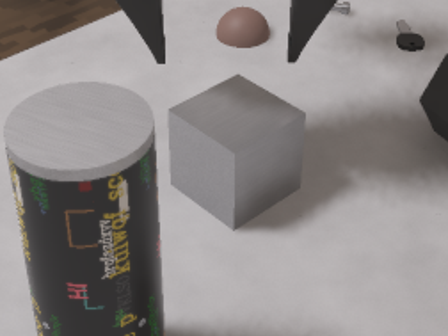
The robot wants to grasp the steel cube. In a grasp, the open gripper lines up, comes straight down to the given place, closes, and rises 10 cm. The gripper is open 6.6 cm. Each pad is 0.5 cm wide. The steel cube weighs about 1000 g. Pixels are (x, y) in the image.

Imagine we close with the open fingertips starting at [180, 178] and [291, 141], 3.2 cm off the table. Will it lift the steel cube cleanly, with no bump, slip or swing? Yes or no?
No
